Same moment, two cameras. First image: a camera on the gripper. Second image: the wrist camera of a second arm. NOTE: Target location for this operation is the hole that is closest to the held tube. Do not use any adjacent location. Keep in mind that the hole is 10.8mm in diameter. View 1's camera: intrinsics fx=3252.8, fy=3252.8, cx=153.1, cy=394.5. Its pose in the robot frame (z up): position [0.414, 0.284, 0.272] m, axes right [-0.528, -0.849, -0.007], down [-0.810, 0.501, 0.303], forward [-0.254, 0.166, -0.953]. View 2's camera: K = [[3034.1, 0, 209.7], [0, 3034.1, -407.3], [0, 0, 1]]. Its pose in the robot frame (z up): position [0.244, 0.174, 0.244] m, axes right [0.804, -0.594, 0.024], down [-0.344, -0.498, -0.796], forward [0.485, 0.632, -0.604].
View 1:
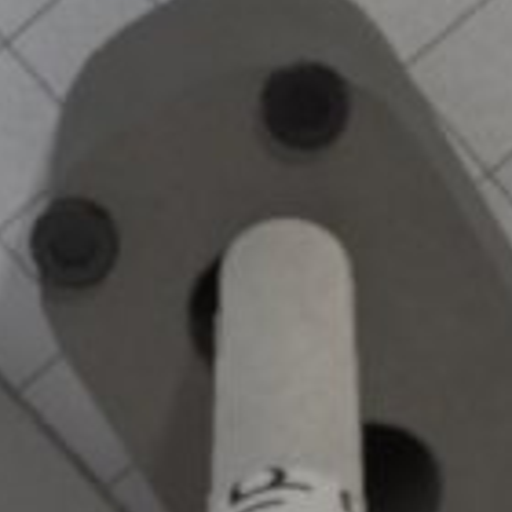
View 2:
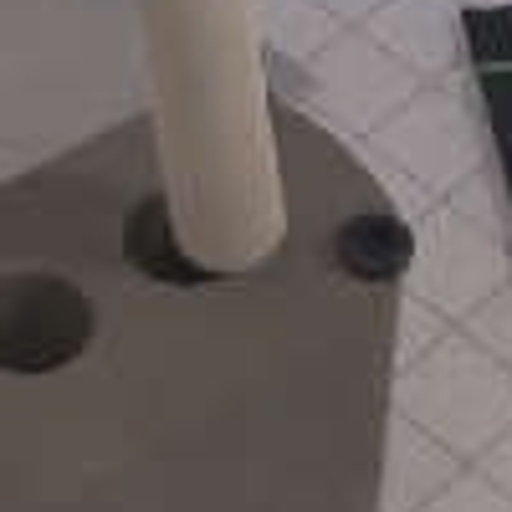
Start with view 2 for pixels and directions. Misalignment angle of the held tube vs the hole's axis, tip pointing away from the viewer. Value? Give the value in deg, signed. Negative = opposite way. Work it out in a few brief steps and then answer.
If it were straight, the held tube would be seen about 41° from end-on
It's seen about 42° from end-on
Its back end leans 42 - 41 = 1° away from the viewer, so its tip points toward the viewer
Answer: -1

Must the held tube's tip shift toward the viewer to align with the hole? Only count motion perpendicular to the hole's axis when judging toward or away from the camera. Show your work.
View 2: tip at (230, 233), hole at (184, 234)
View 1: tip at (285, 274), hole at (260, 317)
Let g be the gap along the axis, d the offset away from view 2's camera, and s the offset to the right in view 2
s ≈ 4.0 mm
In view 2 it looks 0.2 mm out along the axis: 0.65 g + 0.76 d - 0.01 s = 0.2
In view 1 it looks 2.2 mm across the axis (right is positive): -0.98 d + 0.2 s = 2.2
Solving: g = 2.0 mm, d = -1.4 mm
Answer: no

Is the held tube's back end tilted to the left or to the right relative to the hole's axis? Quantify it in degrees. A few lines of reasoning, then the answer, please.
Tip at (230, 233)
20 mm back along its center line: (203, 70)
If it were straight, that would be at (237, 71)
The difference has a component of 34.4 px to the left
At about 12.06 px/mm, that's 34.4 / 12.06 = 2.9 mm
Its back end leans asin(2.9 / 20) = 8° that way, so its tip points to the right
Answer: left, 8 deg
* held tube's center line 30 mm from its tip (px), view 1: (286, 458)
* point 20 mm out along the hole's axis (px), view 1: (267, 399)
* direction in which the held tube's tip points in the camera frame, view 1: [0.03, -0.43, 0.90]
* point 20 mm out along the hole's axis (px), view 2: (189, 74)
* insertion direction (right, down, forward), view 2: [-0.02, 0.80, 0.60]
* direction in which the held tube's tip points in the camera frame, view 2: [0.12, 0.80, 0.59]
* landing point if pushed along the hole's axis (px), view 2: (230, 248)
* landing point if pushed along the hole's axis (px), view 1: (284, 267)
